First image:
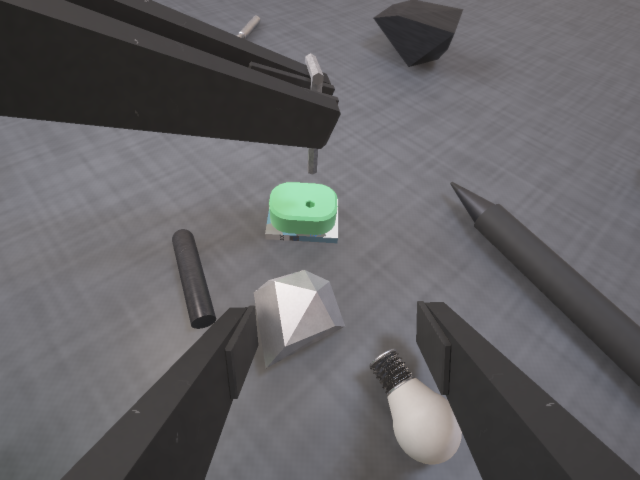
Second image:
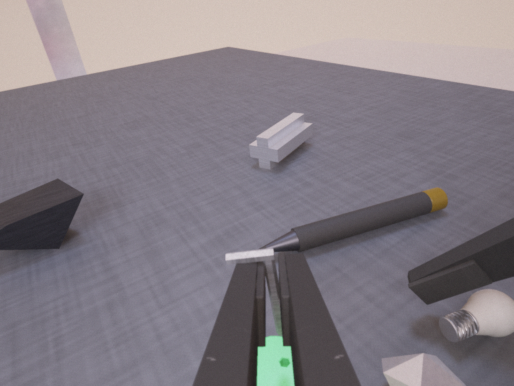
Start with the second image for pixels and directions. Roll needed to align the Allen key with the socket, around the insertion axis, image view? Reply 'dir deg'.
cw 11.3
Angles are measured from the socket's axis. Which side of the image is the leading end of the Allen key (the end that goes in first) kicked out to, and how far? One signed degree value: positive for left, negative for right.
-3.2°
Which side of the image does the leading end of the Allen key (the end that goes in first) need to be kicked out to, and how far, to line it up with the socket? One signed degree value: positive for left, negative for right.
3.2°
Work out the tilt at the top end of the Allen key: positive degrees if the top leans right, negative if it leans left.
-3.2°
